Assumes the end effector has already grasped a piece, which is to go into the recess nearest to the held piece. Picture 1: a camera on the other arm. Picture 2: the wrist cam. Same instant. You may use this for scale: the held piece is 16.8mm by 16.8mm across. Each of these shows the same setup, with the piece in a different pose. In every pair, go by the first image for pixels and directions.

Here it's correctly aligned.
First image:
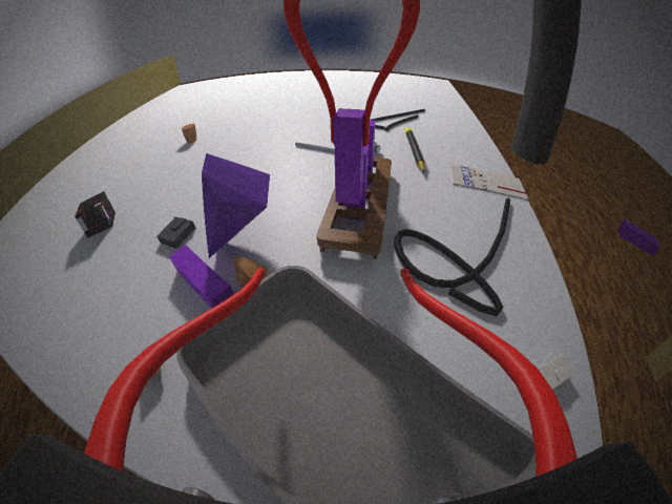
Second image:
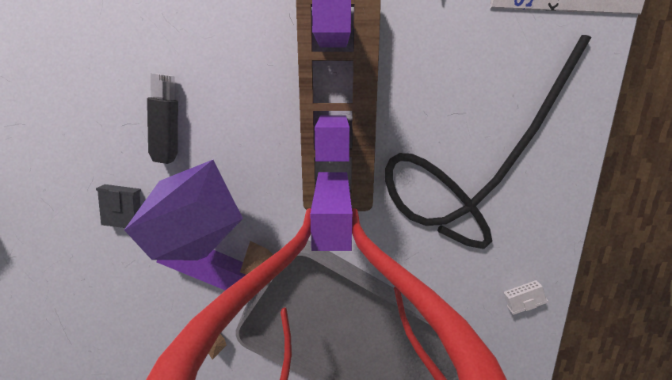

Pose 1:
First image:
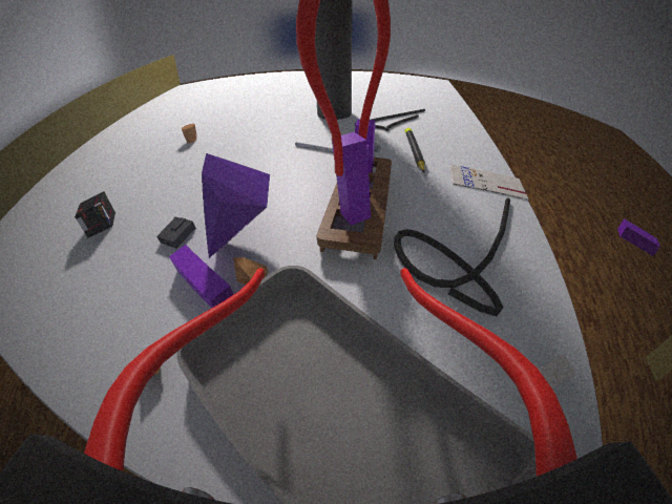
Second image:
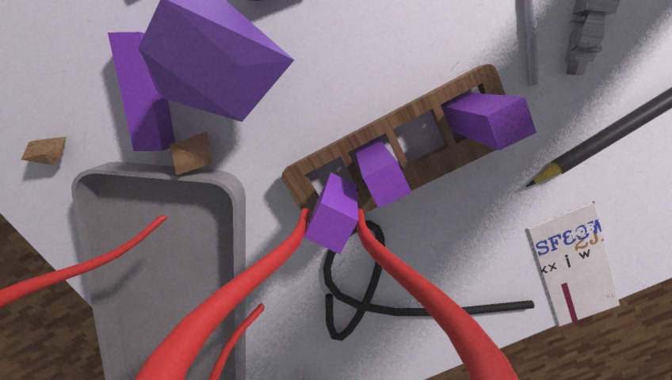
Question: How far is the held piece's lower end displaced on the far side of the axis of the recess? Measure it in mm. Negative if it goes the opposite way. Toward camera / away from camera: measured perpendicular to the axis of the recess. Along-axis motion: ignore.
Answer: 0.6

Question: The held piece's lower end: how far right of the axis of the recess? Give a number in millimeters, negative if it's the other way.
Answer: 4.8

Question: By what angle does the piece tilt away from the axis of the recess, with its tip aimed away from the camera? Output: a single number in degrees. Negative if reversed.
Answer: 0

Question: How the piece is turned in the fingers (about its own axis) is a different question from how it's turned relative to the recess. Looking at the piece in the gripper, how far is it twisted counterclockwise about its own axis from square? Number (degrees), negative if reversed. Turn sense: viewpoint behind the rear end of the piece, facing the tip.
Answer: -26

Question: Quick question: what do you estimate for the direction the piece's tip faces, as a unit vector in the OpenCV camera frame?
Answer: [0.11, 0.70, 0.70]

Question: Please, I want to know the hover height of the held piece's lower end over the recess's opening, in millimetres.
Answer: 4.0 mm

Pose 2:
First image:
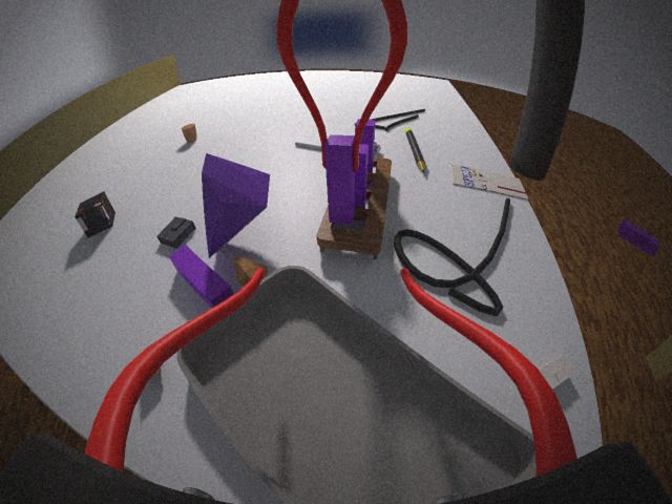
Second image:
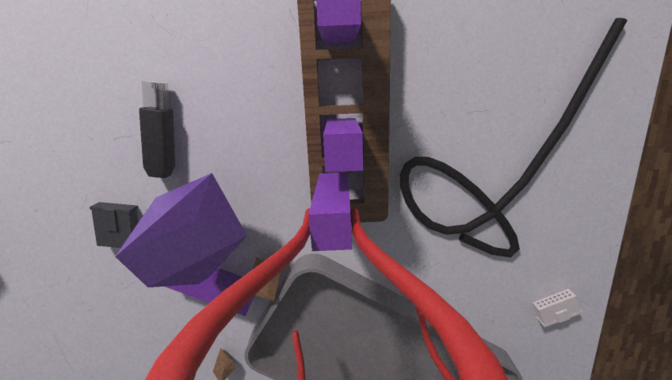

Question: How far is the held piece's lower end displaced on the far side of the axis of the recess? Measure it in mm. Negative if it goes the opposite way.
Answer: 1.0

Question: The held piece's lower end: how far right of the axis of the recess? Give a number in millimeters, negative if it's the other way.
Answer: -5.4

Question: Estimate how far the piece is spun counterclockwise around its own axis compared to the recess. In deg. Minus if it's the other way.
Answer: 1

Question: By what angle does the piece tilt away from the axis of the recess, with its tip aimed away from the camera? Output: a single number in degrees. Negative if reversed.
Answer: -1

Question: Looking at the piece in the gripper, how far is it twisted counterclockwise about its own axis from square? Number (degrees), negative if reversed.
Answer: 3

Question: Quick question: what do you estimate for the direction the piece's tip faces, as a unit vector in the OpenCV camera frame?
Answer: [0.03, 0.70, 0.71]

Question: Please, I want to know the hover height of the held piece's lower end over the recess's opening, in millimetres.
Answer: 2.7 mm

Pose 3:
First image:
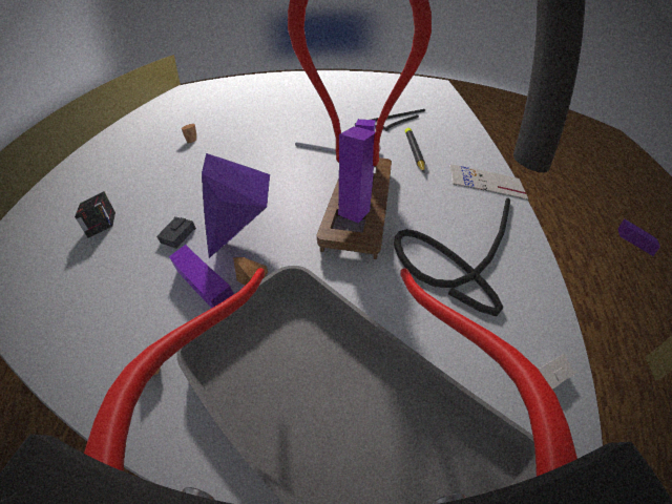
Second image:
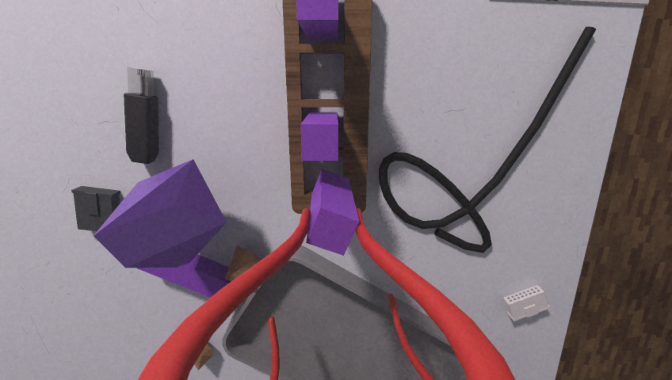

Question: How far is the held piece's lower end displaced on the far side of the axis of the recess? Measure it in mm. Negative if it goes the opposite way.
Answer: -3.9

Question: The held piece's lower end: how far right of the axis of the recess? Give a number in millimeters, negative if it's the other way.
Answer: 3.6

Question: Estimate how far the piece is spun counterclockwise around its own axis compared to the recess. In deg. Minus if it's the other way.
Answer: -22

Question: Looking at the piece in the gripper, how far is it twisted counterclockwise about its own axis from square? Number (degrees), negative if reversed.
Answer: -22

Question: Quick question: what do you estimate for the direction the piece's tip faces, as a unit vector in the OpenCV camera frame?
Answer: [-0.01, 0.70, 0.72]

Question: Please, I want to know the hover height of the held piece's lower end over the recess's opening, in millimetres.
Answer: 10.0 mm

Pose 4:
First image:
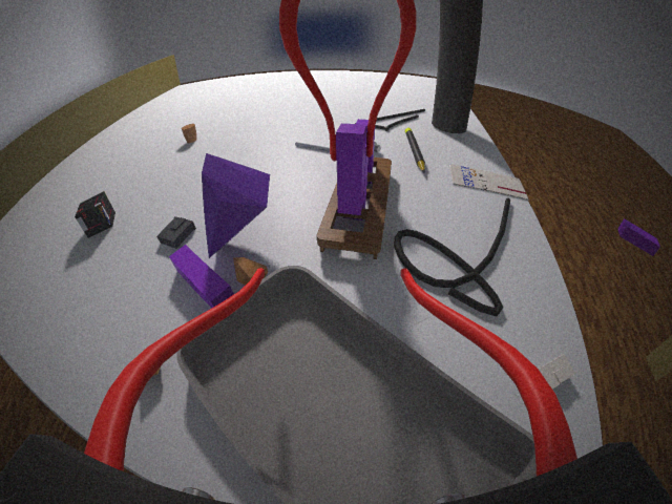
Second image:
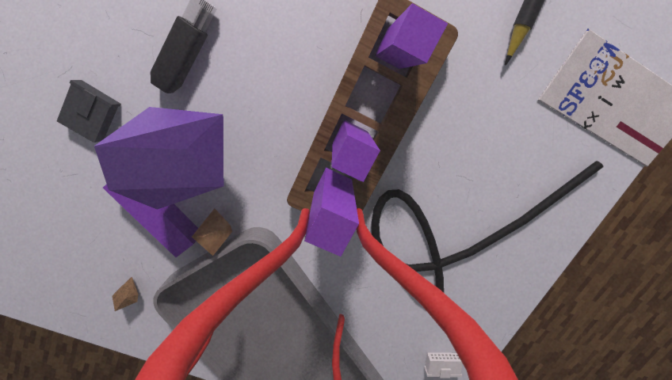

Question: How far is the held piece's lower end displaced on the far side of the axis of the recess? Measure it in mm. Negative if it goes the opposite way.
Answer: 2.1

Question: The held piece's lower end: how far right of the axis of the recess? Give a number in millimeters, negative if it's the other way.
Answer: 1.2

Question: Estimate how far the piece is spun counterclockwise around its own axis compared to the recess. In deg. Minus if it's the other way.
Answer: 0

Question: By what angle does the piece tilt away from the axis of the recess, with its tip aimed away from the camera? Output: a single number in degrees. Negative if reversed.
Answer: 0

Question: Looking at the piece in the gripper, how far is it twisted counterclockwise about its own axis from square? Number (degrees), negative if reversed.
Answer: -26

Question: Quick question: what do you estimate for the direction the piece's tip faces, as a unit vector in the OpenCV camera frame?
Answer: [0.02, 0.70, 0.72]

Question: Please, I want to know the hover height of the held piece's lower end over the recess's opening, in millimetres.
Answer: 10.7 mm

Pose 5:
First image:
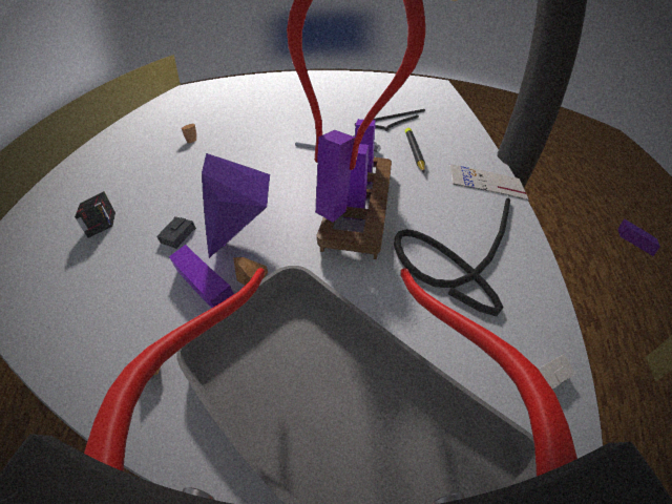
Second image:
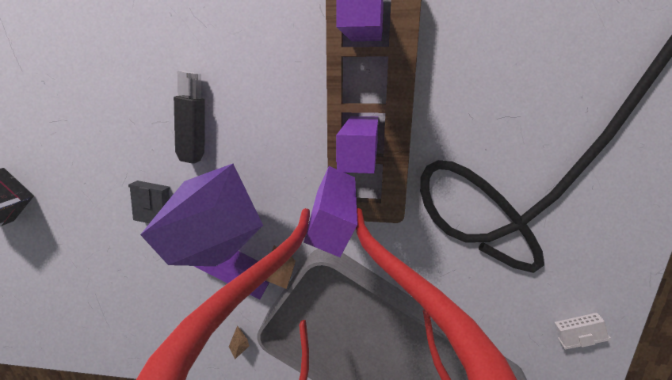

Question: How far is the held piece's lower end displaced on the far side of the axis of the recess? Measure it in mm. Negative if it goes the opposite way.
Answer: 3.6

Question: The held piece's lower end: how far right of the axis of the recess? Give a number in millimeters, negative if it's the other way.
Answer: -14.2

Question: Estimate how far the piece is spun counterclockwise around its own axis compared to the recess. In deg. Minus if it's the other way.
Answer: -24

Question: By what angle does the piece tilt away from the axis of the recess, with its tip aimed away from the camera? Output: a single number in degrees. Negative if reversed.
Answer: 1

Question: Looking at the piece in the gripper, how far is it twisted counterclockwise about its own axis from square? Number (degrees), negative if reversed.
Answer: -24

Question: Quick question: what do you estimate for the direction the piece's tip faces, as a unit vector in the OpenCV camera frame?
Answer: [-0.08, 0.68, 0.73]

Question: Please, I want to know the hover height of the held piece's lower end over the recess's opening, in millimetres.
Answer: 5.1 mm
